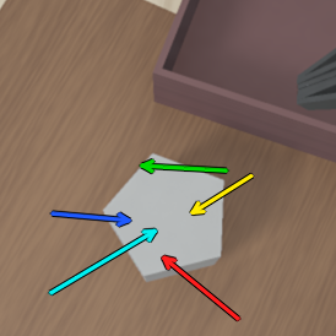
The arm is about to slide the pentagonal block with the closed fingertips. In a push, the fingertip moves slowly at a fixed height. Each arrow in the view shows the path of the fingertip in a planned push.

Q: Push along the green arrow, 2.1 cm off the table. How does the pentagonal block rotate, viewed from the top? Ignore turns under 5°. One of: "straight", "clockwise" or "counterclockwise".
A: counterclockwise
